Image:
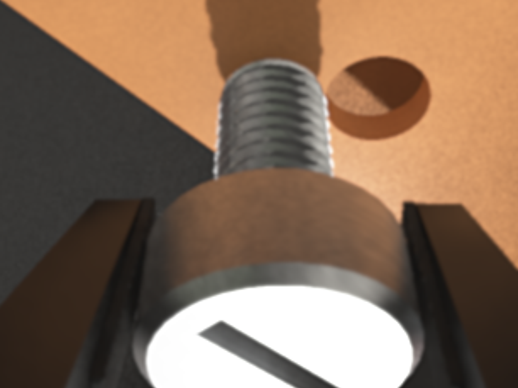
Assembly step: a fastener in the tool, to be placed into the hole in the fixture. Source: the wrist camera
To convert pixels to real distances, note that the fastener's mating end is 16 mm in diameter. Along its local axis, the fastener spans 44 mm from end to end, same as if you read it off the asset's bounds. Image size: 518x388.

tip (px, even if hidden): (272, 98)
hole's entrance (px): (377, 100)
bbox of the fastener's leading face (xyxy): [224, 59, 320, 134]
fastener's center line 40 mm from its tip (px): (278, 330)
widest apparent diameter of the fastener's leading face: 97 px
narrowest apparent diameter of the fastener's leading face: 76 px
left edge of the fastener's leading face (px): (224, 103)
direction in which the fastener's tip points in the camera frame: [-0.02, -0.68, 0.74]
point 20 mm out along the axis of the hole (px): (393, 193)
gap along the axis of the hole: 2.3 mm
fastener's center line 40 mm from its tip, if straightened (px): (271, 327)
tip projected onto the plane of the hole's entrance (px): (272, 89)

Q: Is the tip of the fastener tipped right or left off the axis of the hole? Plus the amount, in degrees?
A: left, 1°

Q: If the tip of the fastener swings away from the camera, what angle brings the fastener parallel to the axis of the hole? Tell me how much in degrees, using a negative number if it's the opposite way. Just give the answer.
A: 1

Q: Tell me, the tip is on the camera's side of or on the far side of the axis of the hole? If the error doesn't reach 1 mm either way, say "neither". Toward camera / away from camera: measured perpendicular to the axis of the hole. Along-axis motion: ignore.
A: camera's side

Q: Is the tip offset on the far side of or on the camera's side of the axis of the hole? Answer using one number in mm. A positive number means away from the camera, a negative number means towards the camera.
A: -4.0

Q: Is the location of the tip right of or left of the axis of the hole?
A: left

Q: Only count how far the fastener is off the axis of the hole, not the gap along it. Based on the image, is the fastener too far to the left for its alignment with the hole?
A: Yes
